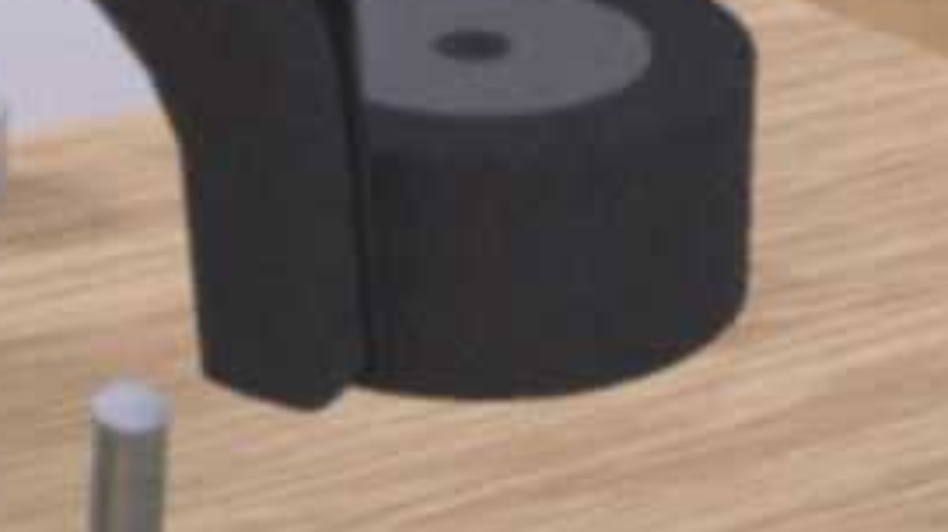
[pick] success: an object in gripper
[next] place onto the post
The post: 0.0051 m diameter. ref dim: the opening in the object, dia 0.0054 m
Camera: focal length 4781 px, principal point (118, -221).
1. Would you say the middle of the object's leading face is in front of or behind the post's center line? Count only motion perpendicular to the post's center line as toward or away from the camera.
Behind
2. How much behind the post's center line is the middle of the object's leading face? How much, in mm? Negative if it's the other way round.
10.1
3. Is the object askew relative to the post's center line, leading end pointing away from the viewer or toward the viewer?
Toward
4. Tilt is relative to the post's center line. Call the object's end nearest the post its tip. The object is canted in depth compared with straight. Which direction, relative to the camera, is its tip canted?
Toward the camera
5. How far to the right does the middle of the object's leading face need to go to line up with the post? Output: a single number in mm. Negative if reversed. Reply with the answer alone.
-21.6
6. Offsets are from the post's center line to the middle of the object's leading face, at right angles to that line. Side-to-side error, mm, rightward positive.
21.6 mm
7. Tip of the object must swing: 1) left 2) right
1
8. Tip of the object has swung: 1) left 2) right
2
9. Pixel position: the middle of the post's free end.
(132, 406)
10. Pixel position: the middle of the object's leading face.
(469, 283)
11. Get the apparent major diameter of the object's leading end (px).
555 px
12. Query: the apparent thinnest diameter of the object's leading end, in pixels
234 px
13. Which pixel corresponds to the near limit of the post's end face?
(129, 430)
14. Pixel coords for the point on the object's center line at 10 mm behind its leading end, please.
(471, 146)
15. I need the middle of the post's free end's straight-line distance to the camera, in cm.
31.7 cm
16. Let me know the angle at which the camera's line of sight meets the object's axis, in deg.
65 deg
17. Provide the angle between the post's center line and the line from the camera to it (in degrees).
54 deg
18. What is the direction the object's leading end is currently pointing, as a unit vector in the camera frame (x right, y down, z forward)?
[0.01, 0.95, 0.32]
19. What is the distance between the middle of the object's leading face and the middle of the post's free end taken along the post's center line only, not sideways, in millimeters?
5.0 mm
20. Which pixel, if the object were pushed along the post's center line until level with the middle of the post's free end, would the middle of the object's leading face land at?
(463, 344)
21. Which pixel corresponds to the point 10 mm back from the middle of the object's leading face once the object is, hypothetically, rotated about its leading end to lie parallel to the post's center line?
(481, 158)
